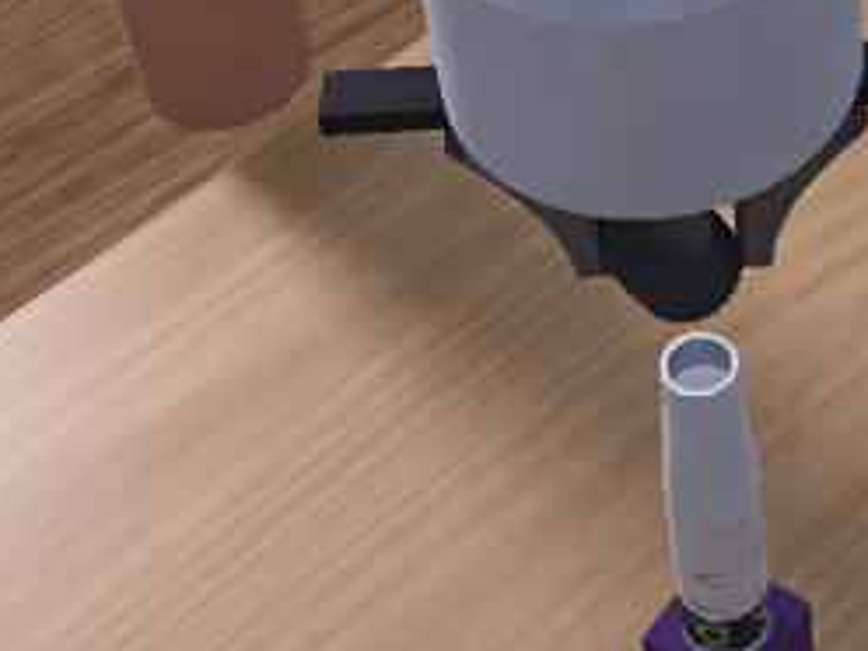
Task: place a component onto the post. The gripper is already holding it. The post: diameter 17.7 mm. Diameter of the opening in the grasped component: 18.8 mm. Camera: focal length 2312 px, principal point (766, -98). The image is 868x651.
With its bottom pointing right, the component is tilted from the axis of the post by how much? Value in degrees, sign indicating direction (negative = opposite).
18
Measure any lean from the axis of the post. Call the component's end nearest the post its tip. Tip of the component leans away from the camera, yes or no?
Yes
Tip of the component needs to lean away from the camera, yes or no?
No
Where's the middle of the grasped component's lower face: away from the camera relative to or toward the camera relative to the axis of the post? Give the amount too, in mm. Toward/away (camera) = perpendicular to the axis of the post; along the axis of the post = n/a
toward, 1 mm
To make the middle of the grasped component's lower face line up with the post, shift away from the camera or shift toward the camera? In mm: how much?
away, 1 mm
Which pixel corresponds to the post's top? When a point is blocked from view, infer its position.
(699, 363)
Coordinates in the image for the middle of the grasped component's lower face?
(688, 268)
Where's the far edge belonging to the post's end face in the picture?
(695, 331)
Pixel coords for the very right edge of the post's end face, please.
(739, 359)
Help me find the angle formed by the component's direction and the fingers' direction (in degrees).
23 degrees
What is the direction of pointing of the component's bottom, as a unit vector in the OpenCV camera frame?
[0.32, 0.49, 0.81]
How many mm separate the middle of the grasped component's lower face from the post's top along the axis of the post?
34 mm
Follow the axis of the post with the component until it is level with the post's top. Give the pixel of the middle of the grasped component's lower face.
(699, 368)
